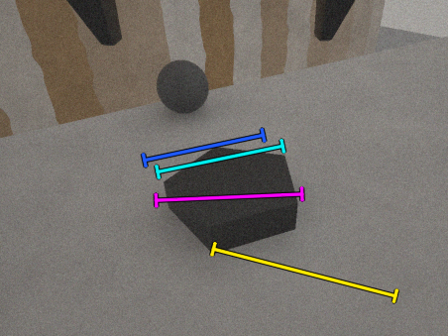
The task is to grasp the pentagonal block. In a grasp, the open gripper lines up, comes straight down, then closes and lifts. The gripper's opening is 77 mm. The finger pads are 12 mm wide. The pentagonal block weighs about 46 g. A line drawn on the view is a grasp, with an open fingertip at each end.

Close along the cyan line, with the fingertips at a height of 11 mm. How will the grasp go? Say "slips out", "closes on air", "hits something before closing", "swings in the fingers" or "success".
slips out
